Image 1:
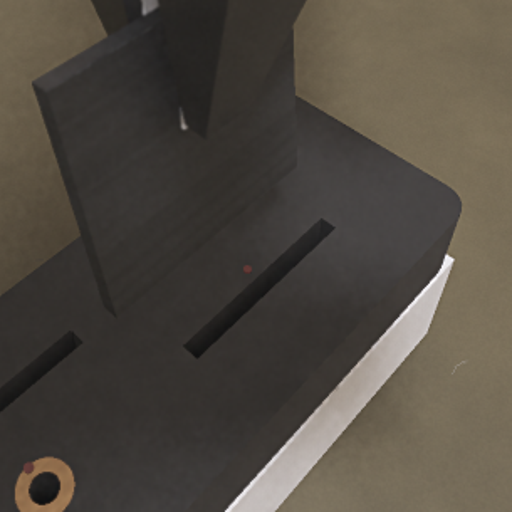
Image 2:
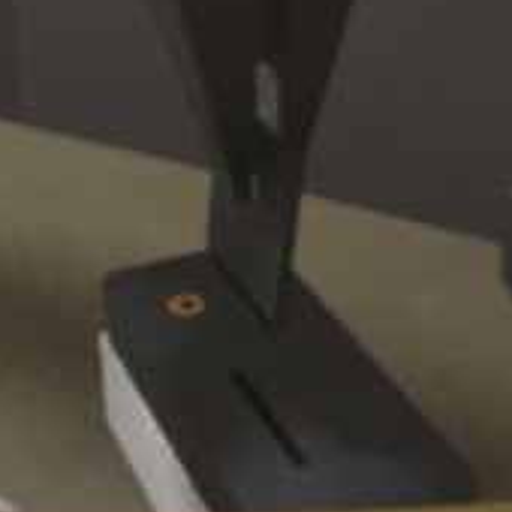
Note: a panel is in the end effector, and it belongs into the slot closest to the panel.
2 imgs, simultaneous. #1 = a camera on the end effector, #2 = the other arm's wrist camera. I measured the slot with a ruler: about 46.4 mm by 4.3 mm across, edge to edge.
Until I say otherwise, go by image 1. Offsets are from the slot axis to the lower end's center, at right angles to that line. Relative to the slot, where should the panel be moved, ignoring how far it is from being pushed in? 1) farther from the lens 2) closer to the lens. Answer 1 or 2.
1
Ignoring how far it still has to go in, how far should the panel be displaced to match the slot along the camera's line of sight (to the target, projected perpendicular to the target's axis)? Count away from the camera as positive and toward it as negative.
+12.0 mm
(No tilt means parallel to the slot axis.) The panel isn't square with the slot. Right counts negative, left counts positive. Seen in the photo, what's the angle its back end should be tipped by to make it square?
-5°
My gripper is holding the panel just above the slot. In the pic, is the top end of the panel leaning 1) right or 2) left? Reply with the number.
2
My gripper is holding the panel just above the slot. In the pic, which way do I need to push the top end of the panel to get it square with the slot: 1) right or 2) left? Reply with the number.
1
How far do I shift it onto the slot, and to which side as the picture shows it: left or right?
11.1 mm to the right
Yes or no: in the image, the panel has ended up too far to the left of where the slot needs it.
Yes
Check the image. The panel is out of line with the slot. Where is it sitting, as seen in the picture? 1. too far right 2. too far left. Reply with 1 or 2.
2
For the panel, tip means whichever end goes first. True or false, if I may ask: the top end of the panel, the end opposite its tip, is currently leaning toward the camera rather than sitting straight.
False
